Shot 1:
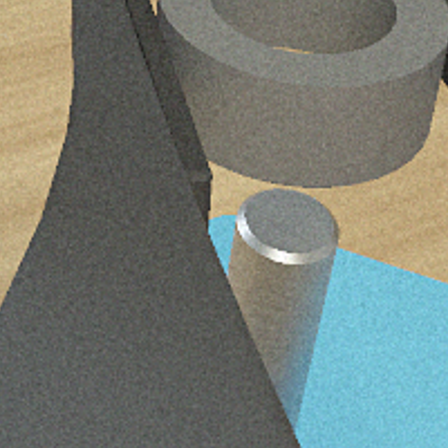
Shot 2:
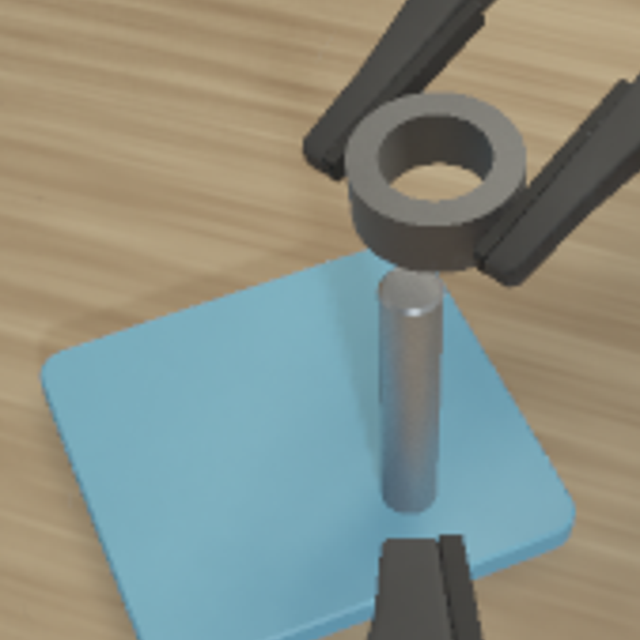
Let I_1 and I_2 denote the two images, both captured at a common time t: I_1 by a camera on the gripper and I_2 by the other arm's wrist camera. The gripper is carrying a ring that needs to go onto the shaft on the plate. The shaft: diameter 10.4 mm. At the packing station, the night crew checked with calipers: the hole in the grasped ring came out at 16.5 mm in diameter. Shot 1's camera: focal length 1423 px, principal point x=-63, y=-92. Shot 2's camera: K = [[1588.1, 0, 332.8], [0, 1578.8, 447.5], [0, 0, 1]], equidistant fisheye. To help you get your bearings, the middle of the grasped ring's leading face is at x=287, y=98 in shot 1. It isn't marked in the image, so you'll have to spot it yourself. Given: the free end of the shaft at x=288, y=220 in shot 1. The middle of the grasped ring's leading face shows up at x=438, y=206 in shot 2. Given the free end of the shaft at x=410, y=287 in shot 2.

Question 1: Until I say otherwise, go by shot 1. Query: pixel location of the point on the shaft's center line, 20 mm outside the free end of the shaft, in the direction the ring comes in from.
x=317, y=72

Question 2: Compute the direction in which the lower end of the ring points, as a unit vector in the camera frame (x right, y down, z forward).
[0.01, 0.87, 0.50]

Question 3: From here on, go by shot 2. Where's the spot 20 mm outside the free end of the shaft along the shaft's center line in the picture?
x=411, y=199

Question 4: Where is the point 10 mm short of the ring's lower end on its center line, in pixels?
x=435, y=161

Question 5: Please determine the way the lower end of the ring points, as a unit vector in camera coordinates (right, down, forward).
[0.08, 0.52, 0.85]

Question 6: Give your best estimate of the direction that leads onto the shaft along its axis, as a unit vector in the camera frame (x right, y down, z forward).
[0.03, 0.57, 0.82]

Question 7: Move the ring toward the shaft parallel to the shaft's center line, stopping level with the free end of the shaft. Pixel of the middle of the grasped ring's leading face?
x=436, y=288

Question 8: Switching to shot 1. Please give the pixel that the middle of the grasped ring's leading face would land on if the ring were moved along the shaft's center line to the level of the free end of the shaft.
x=262, y=237

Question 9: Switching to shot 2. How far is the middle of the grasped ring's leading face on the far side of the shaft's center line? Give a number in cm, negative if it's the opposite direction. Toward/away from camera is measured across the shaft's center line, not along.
-0.02

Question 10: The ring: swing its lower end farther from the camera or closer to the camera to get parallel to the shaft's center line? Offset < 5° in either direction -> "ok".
ok

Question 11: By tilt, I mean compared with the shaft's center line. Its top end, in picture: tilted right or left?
left

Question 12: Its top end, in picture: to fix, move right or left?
right

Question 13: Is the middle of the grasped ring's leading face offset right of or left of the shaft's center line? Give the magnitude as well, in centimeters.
Right, 0.39 cm

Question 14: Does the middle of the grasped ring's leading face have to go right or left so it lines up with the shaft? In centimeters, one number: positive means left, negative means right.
0.39

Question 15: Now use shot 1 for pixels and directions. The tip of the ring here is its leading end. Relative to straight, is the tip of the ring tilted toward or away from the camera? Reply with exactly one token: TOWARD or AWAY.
TOWARD

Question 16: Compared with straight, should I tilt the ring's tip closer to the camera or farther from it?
Farther from the camera.
